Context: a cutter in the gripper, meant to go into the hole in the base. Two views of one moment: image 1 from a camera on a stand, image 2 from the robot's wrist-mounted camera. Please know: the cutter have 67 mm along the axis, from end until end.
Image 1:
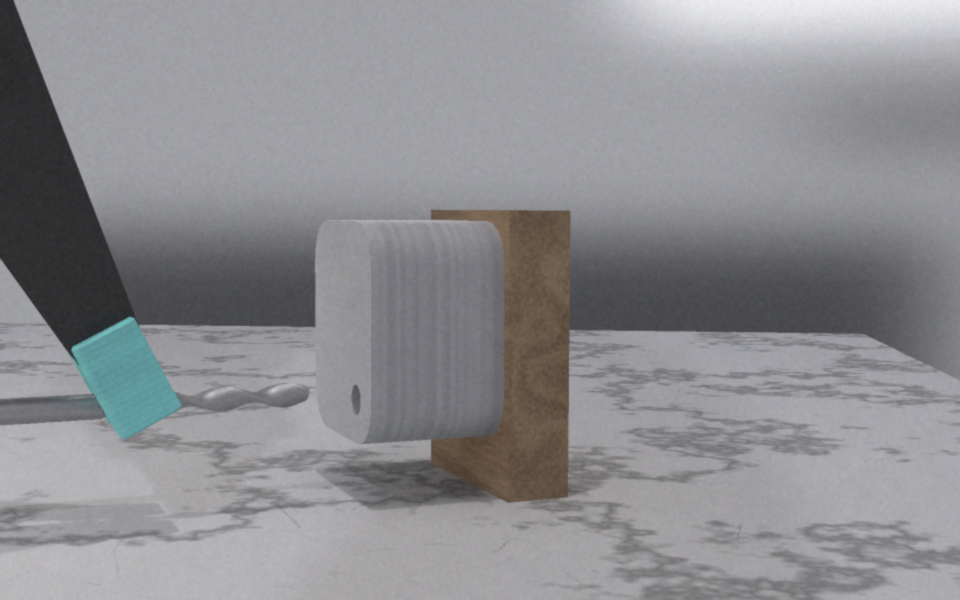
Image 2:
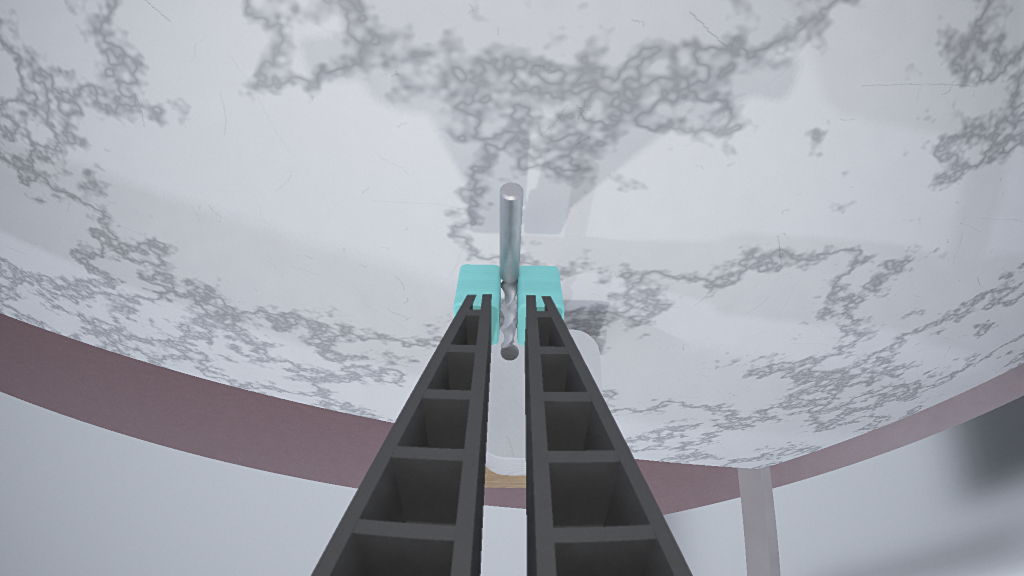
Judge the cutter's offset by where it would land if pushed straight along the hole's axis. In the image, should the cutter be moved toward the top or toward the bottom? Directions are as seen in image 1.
Bottom
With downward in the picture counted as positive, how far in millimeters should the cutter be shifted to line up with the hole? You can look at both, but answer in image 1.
+1.6 mm
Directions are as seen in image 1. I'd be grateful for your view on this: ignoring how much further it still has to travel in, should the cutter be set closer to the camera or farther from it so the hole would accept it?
farther
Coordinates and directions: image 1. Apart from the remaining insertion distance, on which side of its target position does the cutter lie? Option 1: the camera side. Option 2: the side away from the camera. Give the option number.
1
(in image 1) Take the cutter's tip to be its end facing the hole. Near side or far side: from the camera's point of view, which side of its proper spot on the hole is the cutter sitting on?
Near side
